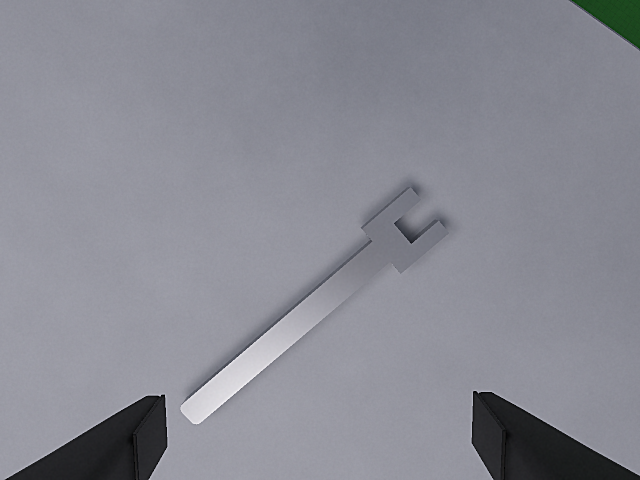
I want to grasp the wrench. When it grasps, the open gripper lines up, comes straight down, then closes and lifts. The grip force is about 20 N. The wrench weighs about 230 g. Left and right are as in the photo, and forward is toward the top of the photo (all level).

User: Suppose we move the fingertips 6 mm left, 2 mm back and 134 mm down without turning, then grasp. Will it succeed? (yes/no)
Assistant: yes
